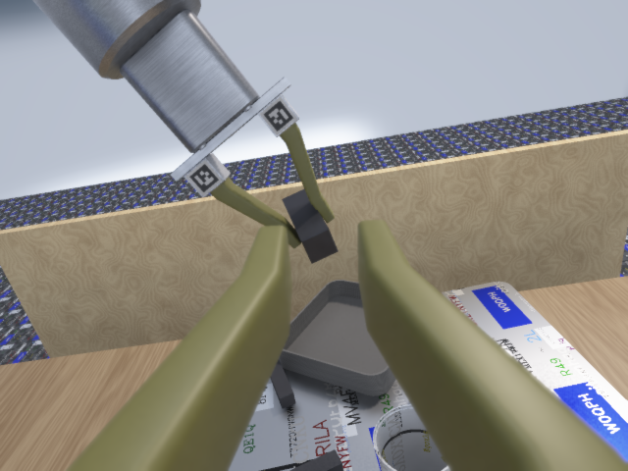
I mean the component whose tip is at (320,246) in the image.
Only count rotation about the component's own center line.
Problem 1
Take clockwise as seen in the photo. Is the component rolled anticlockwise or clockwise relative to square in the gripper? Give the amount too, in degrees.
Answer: 16 degrees clockwise
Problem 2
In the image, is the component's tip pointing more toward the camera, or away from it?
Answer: toward
